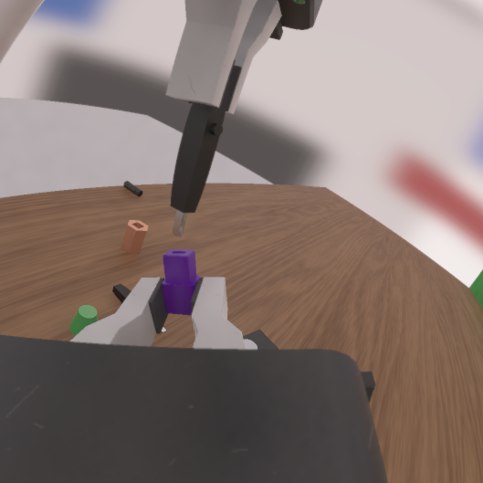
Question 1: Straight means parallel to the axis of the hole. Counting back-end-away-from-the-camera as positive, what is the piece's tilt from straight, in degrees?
-6 degrees
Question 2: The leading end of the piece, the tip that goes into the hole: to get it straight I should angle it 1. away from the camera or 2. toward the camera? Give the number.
2
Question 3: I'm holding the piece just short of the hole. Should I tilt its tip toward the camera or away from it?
Toward the camera.
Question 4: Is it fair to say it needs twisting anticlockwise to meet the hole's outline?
Yes
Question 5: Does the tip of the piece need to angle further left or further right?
Further right
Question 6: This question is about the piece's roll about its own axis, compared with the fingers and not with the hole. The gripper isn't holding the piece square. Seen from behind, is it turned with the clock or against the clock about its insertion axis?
It's turned with the clock.
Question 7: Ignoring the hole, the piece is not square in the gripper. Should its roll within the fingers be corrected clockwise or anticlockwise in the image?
Anticlockwise
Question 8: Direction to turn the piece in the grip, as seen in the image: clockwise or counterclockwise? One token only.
counterclockwise
